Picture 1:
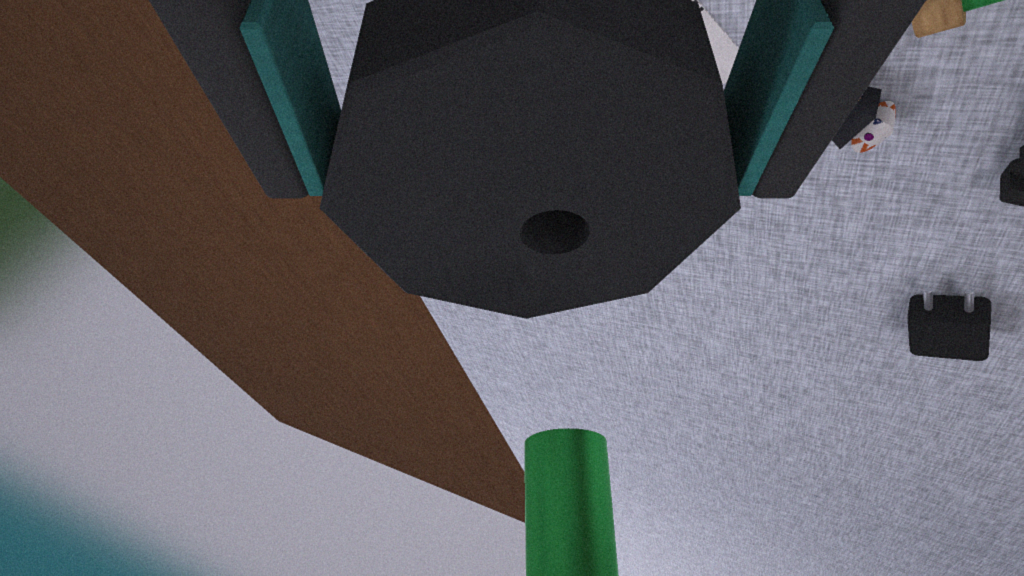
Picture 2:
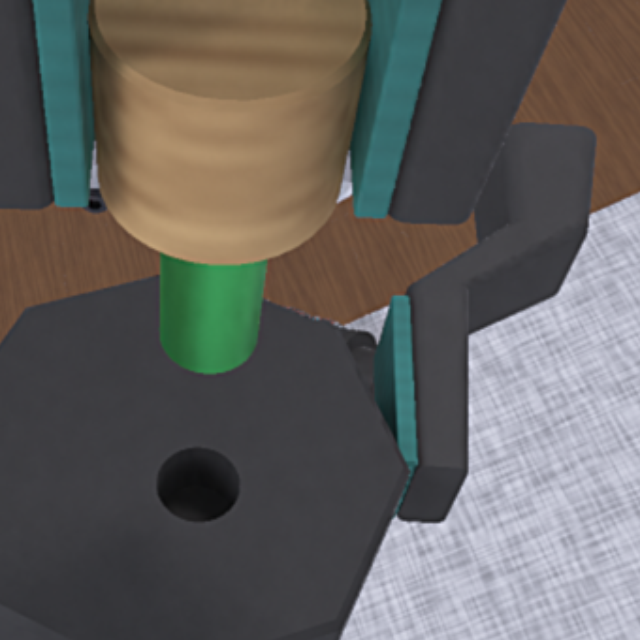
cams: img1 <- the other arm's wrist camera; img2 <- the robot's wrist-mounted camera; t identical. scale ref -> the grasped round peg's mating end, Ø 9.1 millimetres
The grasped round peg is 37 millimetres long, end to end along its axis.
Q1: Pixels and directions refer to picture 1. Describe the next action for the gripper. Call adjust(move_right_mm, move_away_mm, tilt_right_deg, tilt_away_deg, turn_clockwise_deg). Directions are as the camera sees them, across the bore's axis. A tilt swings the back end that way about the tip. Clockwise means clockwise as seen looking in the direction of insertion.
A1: adjust(0.0, 0.0, 0, 0, 0)
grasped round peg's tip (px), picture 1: (565, 443)
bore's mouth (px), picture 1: (554, 233)
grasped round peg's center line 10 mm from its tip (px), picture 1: (570, 538)
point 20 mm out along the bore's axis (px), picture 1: (561, 362)
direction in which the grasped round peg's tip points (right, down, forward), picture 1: [0.00, -0.83, 0.56]
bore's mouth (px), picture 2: (198, 484)
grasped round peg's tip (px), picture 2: (208, 332)
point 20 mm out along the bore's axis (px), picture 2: (204, 390)
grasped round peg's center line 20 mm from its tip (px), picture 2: (218, 184)
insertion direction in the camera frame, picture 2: [-0.03, 0.55, 0.83]
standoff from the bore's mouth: 29.9 mm
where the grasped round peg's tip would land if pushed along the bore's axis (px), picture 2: (198, 484)
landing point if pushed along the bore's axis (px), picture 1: (554, 233)
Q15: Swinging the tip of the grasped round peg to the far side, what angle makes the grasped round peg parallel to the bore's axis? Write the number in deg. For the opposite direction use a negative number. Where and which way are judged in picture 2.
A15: 0
